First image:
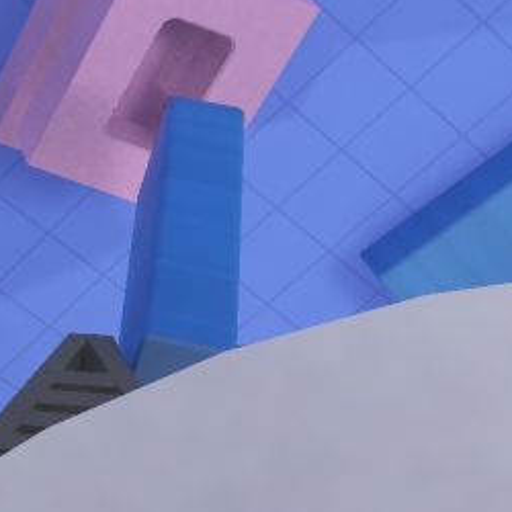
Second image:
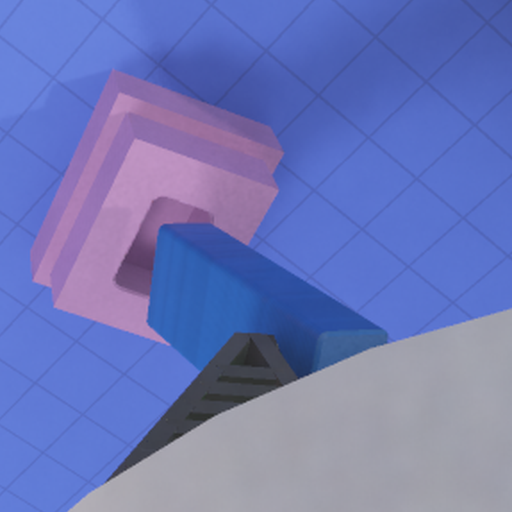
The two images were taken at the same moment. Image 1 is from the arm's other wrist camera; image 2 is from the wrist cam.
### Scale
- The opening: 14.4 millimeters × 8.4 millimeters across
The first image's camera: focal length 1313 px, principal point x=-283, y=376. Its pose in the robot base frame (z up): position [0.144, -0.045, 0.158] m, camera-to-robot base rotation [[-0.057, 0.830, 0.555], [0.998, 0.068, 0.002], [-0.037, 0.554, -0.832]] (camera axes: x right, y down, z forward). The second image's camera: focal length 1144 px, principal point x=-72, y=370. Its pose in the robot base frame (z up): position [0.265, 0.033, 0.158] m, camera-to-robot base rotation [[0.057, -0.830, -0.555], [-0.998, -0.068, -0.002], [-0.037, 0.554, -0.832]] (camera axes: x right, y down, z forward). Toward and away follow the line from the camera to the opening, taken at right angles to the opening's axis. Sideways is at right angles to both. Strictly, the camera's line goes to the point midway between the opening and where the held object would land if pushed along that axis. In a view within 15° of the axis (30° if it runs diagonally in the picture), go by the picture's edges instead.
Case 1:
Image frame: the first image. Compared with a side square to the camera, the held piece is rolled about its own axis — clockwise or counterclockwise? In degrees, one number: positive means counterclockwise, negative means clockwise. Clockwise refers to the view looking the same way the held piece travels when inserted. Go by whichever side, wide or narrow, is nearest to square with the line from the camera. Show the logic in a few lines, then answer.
Across its tip, its midline runs from x=152, y=148 to x=226, y=163
Square to the camera, that would run from x=150, y=155 to x=228, y=156
So it's rolled about 12° clockwise
Answer: -12
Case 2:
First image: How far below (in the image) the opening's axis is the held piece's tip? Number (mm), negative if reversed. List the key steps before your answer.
Tip at x=189, y=156, opening at x=168, y=89
Gap along the axis ≈ 11.6 mm
Pushed straight in, it lands at x=161, y=112
Its miss has a component of 23.6 px down in the image
Scale that way ≈ 8.79 px/mm
Offset = 23.6 / 8.79 = 2.7 mm
Answer: 2.7
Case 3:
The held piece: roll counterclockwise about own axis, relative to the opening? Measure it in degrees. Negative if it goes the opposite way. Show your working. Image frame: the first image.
Across its tip, its midline runs from x=152, y=148 to x=226, y=163
Matched to the opening, that would run from x=156, y=140 to x=222, y=171
So it's rolled about 16° counterclockwise
Answer: 16
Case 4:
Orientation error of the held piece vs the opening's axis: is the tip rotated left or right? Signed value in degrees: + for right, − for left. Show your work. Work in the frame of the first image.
Tip at x=189, y=156
30 mm back along its center line: x=173, y=344
If it were straight, that would be at x=282, y=303
The difference has a component of 91.6 px left
At about 11.76 px/mm, that's 91.6 / 11.76 = 7.8 mm
Its rear end leans asin(7.8 / 30) = 15° that way, so its tip points right
Answer: 15
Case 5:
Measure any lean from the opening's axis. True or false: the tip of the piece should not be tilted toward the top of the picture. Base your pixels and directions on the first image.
True
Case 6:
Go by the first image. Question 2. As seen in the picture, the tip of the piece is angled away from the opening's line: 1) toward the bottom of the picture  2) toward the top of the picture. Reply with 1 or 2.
2
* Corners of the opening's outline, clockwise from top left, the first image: x=168, y=15, x=238, y=42, x=168, y=158, x=101, y=134
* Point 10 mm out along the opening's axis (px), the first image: x=192, y=125
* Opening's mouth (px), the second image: x=162, y=250
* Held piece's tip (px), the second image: x=178, y=274
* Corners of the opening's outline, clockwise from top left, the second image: x=157, y=194, x=215, y=215, x=167, y=303, x=111, y=284
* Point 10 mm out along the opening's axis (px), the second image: x=172, y=287
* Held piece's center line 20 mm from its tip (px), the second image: x=255, y=331
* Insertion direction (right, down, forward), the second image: [0.04, -0.55, 0.83]
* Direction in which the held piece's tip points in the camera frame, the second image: [-0.22, -0.39, 0.89]
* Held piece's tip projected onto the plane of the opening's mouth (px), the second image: x=166, y=232
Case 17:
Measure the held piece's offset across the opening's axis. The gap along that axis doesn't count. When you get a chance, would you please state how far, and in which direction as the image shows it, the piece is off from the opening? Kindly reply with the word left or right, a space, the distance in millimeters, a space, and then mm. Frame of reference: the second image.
right 1.1 mm
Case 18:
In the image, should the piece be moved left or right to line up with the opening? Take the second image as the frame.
Left
